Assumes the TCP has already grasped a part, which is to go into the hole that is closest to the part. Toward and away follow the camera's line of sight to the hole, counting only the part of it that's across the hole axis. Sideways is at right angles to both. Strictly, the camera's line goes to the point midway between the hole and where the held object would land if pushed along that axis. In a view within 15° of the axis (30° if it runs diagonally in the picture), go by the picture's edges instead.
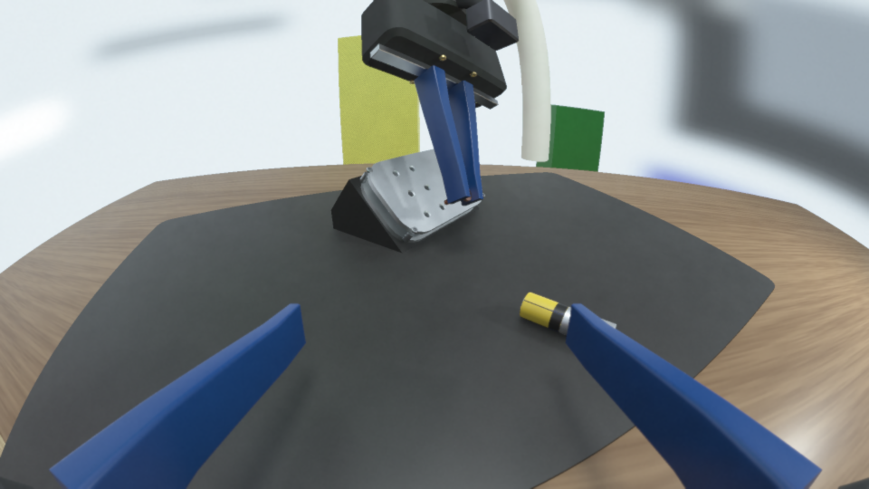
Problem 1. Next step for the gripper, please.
Tilt the part's back end 16 degrees left and 7 degrees away from the camera, pivoting on its tip. Shift the part 3.7 mm left and 5.4 mm away from the camera. Then push it straight in.

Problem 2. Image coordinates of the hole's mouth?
x=427, y=214

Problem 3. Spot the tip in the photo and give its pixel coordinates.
x=445, y=202

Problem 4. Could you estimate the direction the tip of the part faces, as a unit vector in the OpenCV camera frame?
[-0.67, 0.20, 0.71]

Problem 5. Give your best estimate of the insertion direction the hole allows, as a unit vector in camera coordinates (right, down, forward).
[-0.56, 0.49, 0.67]

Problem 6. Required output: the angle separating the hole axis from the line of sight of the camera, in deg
50 degrees

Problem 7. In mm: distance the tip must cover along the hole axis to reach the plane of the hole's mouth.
24.0 mm

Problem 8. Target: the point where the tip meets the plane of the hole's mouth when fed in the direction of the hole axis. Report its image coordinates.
x=427, y=220

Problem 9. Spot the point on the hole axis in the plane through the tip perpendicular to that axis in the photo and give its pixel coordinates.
x=445, y=195
